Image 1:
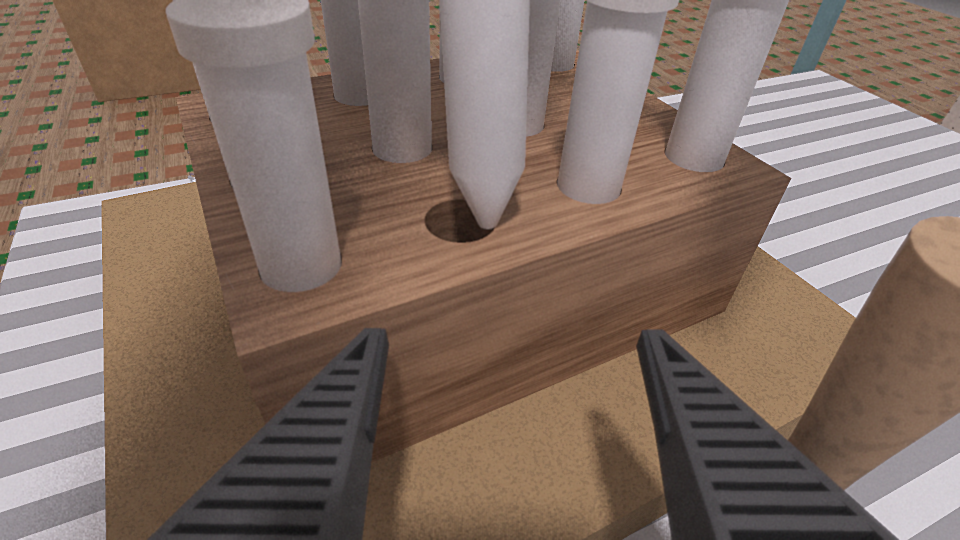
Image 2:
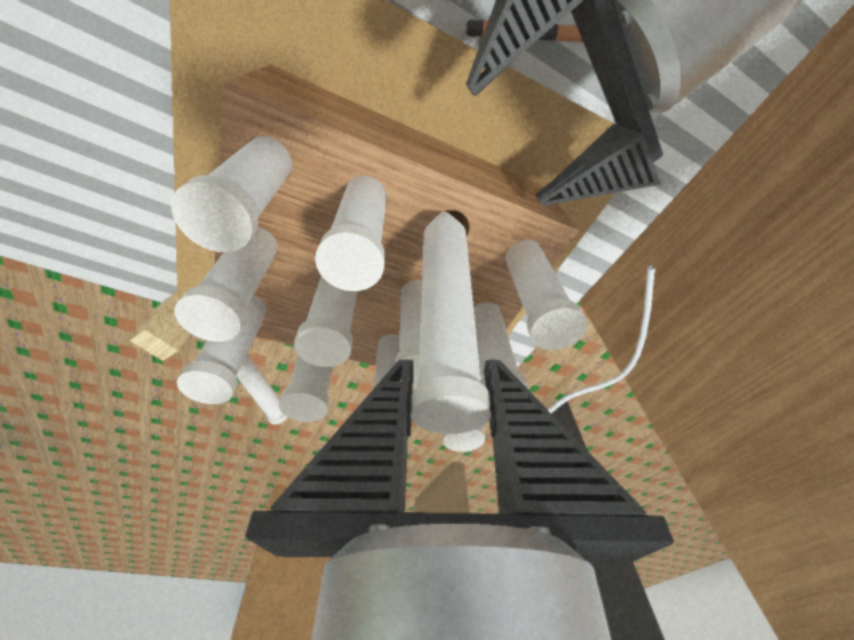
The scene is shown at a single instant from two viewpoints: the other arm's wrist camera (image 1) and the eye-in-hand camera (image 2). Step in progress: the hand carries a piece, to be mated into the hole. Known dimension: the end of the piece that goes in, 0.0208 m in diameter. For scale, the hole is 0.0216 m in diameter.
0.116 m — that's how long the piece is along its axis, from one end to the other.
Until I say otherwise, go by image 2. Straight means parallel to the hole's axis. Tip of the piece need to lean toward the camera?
No
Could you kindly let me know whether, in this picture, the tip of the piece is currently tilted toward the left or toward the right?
The tip is tilted toward the right.
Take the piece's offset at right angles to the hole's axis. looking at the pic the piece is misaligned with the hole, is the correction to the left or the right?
to the right
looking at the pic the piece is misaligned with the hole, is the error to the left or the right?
to the left
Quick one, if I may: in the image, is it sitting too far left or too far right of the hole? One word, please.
left
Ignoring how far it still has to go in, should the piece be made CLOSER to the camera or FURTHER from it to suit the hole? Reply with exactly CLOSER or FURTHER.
FURTHER
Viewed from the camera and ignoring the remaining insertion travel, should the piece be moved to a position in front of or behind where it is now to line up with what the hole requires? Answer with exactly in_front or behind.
behind
